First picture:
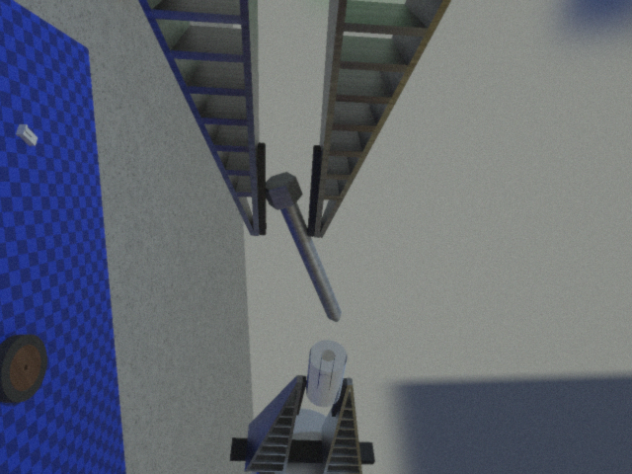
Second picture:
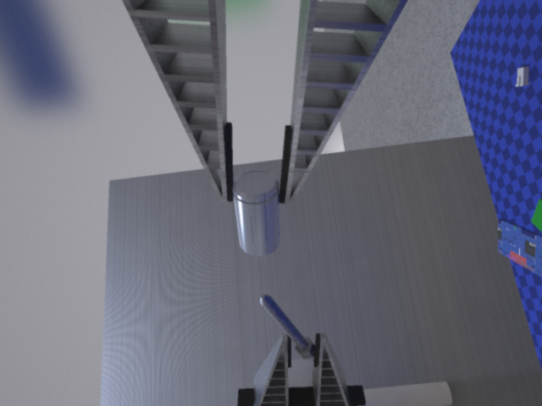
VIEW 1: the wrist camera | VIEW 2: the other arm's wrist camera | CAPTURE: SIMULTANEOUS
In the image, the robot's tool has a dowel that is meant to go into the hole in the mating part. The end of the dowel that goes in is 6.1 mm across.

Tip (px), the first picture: (336, 320)
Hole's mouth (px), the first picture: (328, 355)
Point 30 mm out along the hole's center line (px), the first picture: (334, 313)
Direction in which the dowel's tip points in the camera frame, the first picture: [0.30, 0.77, 0.57]
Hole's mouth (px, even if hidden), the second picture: (259, 240)
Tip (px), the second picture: (262, 296)
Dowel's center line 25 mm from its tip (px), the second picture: (281, 319)
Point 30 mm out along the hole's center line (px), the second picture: (263, 283)
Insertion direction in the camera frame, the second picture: [-0.03, -0.76, -0.65]
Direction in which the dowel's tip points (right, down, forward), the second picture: [-0.39, -0.65, -0.65]
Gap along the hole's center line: 32.7 mm
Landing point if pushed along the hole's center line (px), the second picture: (258, 250)
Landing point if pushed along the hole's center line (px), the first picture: (329, 366)
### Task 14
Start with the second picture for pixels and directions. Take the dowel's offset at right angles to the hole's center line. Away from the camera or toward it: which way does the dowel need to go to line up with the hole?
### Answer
away
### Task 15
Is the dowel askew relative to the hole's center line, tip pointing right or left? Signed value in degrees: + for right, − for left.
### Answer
-22
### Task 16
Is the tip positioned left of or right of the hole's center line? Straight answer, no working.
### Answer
Left
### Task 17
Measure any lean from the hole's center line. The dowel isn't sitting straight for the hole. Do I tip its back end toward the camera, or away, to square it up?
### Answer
Toward
